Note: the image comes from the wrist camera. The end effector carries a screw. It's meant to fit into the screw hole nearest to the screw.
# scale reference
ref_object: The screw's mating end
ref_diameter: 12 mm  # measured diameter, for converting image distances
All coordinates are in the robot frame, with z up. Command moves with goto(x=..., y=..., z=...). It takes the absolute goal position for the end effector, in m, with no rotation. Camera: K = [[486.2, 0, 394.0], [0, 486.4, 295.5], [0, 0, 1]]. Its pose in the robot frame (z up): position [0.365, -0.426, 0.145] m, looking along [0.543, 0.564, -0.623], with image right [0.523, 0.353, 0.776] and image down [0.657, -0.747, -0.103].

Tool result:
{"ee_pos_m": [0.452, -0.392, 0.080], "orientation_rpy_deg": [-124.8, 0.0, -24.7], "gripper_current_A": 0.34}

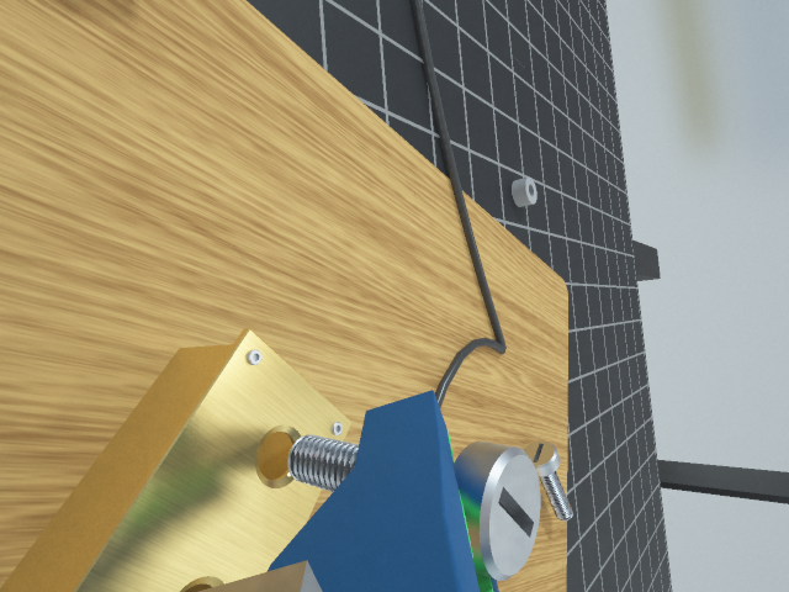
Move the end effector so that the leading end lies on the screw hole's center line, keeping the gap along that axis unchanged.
goto(x=0.451, y=-0.393, z=0.080)
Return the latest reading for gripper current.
0.34 A
